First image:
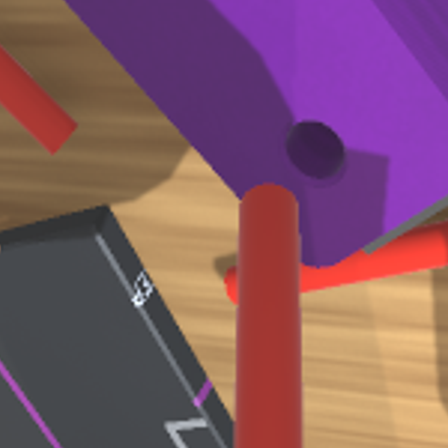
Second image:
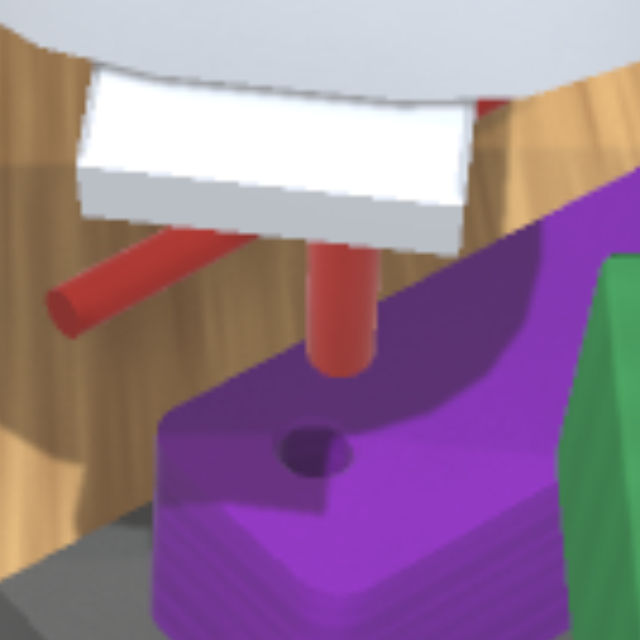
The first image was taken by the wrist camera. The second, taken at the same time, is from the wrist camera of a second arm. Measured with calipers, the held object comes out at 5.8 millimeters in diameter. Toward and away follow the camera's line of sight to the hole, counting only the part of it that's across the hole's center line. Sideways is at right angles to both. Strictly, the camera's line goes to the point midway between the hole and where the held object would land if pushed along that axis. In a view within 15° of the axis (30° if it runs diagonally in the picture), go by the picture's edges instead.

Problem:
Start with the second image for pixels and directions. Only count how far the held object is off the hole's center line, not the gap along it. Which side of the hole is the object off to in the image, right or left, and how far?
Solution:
Right, 1.3 mm
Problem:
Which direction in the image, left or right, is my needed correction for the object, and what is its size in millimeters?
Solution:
Left, 1.3 mm
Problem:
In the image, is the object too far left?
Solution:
No
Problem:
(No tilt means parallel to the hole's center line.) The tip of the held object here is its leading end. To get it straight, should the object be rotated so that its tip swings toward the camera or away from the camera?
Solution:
Toward the camera
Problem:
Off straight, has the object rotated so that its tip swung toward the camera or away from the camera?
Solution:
Away from the camera
